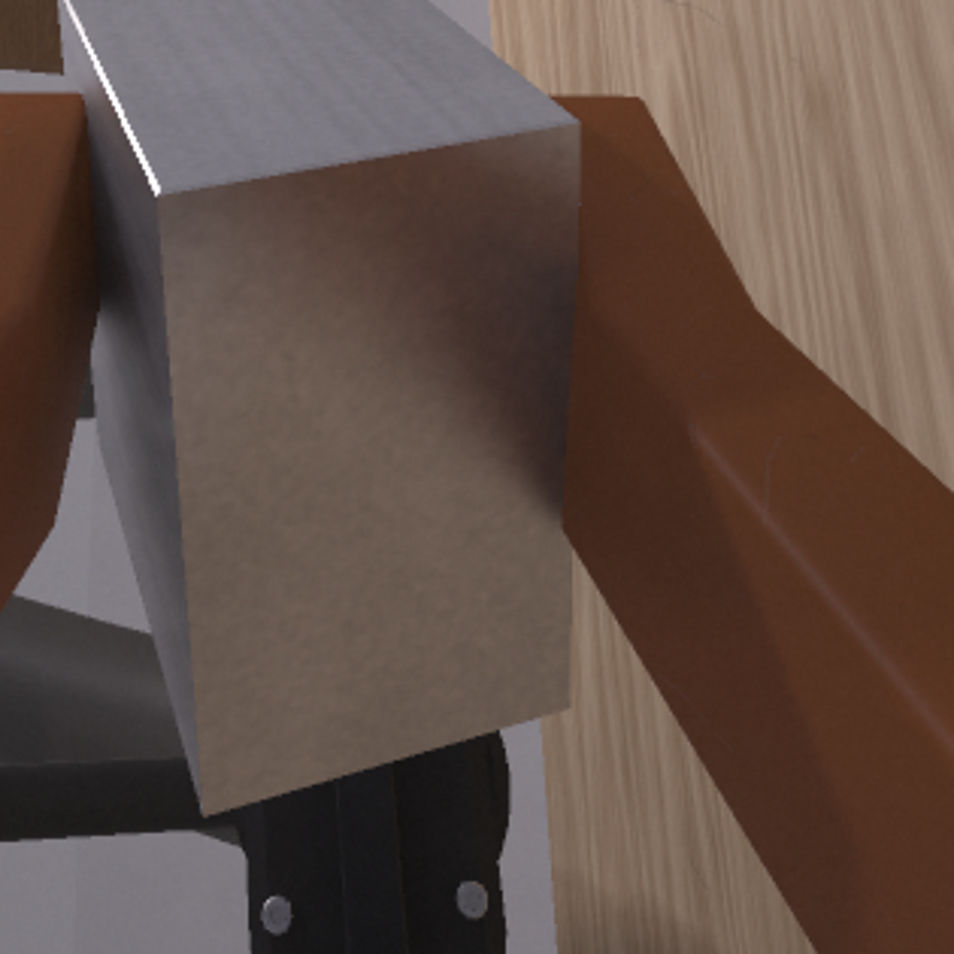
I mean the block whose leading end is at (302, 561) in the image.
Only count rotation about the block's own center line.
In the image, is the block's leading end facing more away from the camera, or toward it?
away
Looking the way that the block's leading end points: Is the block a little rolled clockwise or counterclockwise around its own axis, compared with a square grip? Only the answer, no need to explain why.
counterclockwise
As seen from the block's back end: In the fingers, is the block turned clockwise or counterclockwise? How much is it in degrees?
counterclockwise, 18°
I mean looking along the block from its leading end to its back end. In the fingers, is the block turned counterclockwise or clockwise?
clockwise
